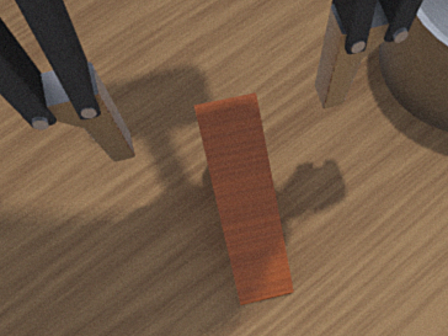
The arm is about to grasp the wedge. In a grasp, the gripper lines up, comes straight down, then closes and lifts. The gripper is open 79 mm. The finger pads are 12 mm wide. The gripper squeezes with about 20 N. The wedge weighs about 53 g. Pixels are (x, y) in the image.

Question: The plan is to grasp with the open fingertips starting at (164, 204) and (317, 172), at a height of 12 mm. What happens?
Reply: It's held firmly, and lifts cleanly.
